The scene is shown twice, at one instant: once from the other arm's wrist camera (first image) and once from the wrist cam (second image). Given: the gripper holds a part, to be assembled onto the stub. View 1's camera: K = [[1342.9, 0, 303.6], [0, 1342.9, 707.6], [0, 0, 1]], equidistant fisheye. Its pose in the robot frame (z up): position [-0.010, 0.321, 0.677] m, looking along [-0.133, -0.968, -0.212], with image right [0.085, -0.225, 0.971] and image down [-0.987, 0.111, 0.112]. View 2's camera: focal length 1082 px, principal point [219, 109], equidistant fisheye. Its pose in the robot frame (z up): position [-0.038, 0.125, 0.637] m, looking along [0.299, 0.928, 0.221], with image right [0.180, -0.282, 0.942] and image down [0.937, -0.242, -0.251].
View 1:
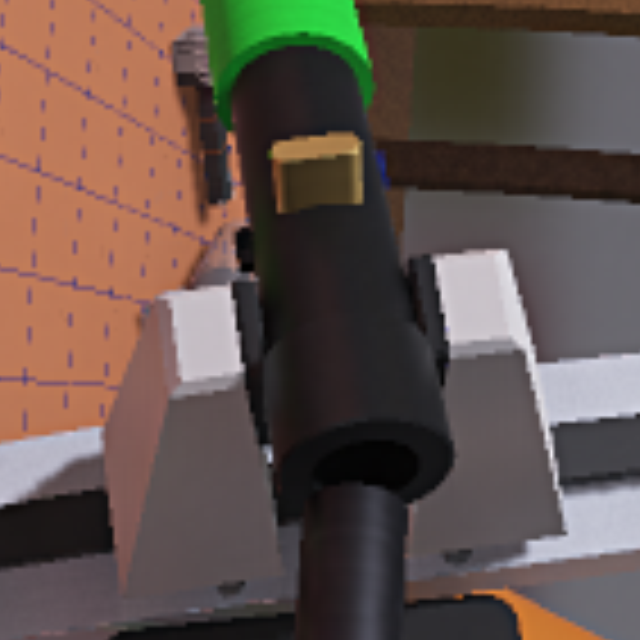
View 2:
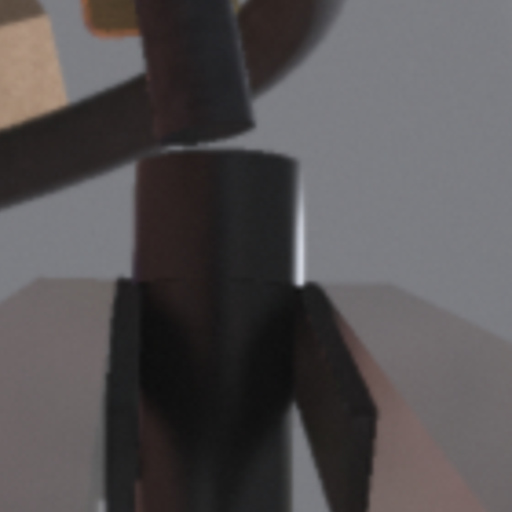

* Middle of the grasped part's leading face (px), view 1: [366, 471]
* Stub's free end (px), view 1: [355, 512]
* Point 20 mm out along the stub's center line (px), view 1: [365, 324]
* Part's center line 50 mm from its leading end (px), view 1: [291, 79]
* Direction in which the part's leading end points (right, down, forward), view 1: [0.13, 0.91, -0.39]
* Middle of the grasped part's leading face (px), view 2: [219, 164]
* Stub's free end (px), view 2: [207, 134]
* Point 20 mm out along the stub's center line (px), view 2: [248, 362]
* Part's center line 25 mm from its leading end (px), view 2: [215, 448]
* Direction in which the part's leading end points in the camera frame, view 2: [0.01, -0.97, 0.24]
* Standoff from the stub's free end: 2.4 mm
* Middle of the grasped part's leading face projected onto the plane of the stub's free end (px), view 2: [214, 138]
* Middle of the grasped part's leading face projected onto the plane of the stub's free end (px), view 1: [364, 496]
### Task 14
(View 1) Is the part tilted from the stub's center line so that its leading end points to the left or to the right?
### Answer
Right
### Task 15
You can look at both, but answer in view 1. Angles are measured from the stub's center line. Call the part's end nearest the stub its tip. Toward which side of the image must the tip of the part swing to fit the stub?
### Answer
Left
